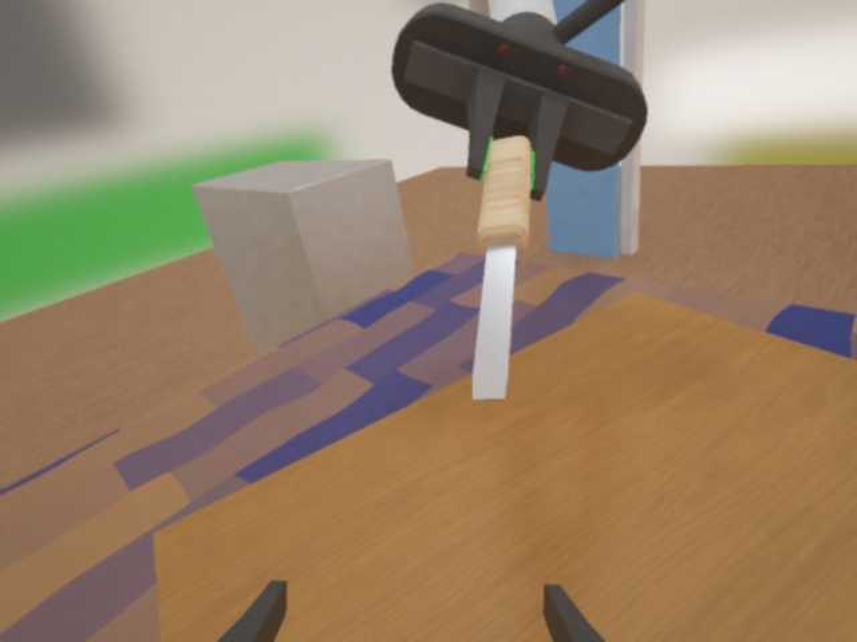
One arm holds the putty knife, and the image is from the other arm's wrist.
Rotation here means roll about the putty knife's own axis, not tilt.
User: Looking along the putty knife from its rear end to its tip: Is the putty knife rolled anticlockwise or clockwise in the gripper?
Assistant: Clockwise
